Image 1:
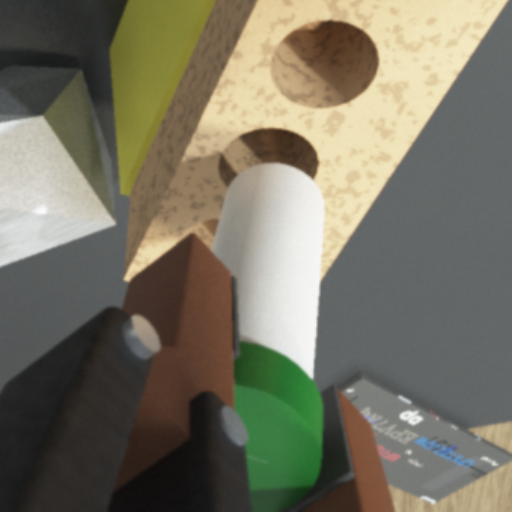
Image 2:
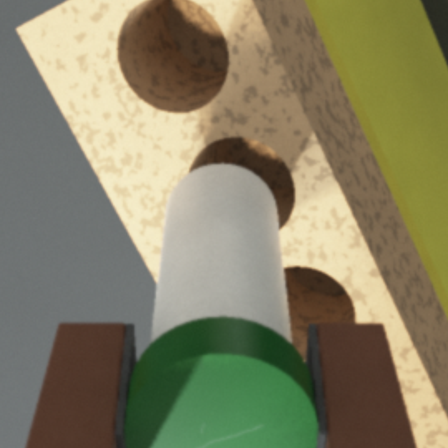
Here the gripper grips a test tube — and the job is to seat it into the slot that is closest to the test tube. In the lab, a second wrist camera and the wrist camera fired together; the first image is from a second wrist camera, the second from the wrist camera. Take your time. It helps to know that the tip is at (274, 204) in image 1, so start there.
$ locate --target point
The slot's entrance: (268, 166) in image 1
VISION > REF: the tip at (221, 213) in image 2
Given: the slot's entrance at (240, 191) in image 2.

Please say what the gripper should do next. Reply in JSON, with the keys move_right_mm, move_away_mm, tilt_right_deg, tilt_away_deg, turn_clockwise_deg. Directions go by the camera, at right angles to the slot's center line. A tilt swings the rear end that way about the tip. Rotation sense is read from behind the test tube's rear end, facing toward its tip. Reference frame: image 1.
{"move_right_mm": -0.4, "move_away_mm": -0.5, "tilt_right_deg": 8, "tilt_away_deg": 14, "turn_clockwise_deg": 0}
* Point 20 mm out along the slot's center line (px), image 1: (275, 231)
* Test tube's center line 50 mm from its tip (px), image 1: (247, 364)
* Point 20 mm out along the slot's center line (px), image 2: (211, 231)
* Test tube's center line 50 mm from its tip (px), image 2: (221, 357)
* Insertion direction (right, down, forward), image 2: [0.27, -0.47, 0.84]
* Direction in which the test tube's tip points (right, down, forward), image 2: [0.00, -0.51, 0.86]
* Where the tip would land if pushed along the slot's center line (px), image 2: (237, 191)
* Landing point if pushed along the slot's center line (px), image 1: (270, 167)
